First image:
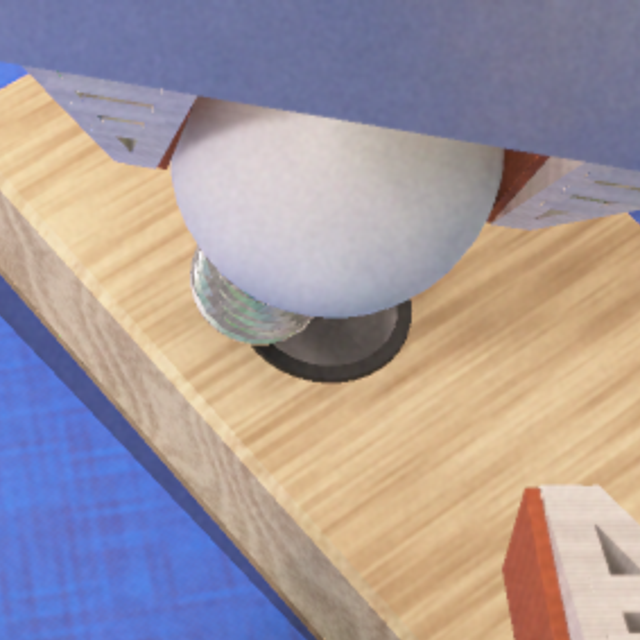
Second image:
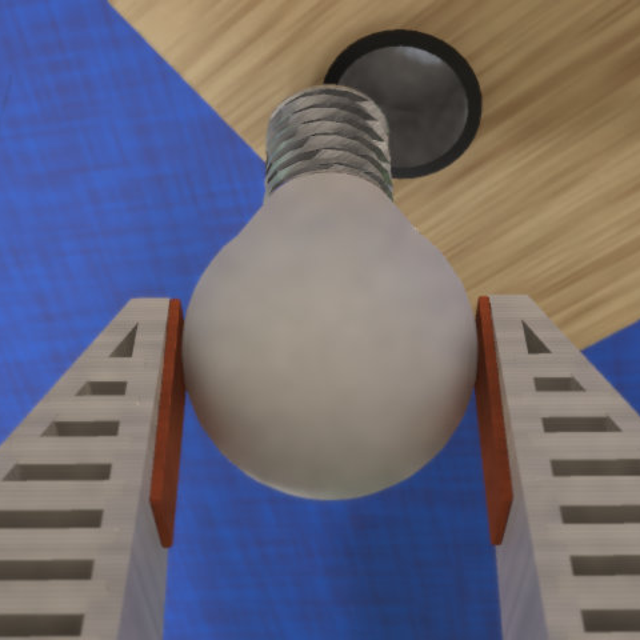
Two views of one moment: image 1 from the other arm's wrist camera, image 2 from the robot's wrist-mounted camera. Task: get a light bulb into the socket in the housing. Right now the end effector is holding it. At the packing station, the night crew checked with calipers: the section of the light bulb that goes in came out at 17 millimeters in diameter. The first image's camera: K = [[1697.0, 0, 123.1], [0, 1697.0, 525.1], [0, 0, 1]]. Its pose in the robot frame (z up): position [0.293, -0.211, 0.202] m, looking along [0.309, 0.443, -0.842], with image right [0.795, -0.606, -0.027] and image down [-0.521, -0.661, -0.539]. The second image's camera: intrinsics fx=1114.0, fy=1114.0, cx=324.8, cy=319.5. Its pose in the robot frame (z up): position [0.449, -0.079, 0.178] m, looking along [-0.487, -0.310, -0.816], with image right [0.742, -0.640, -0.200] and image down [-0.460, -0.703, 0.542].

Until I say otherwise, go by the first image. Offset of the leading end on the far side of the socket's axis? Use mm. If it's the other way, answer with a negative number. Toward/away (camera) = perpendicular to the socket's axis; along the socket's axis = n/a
-2.6
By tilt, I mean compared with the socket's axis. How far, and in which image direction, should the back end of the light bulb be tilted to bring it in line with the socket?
9° to the left
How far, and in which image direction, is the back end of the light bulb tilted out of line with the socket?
9° to the right
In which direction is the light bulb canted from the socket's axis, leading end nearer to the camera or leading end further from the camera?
Further
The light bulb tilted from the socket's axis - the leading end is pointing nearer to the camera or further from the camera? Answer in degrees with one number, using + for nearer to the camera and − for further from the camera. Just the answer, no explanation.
-12
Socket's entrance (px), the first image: [324, 303]
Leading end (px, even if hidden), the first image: [253, 284]
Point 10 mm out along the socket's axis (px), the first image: [336, 256]
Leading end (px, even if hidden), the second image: [327, 129]
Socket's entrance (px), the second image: [400, 109]
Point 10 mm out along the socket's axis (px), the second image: [394, 145]
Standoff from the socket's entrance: 4.6 mm
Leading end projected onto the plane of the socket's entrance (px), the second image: [331, 113]
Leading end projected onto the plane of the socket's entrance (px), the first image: [249, 305]
